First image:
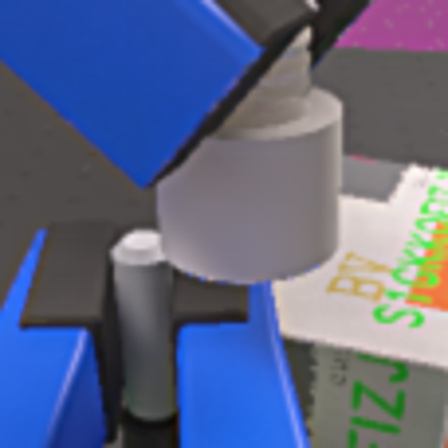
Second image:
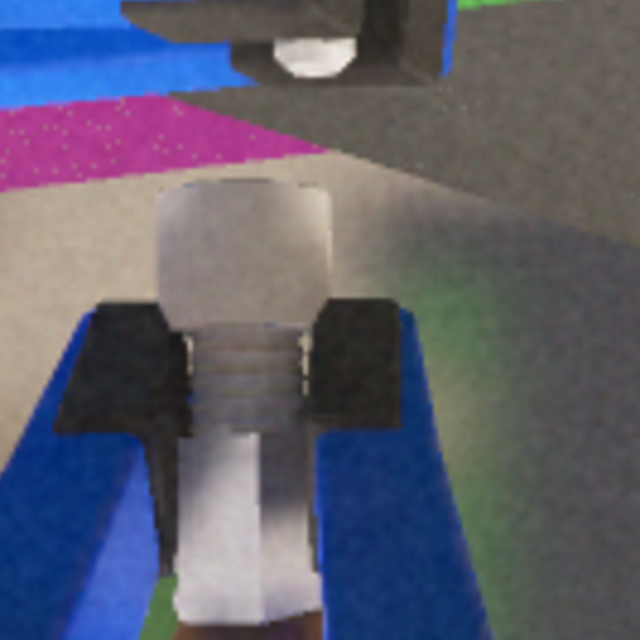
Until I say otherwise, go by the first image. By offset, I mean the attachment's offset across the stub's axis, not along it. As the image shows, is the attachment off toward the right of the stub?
Yes
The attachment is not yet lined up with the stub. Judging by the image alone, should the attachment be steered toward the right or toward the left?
Toward the left
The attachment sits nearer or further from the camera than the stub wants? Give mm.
Nearer, 17 mm.
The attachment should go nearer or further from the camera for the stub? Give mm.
Further, 17 mm.
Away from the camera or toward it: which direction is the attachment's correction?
Away from the camera.
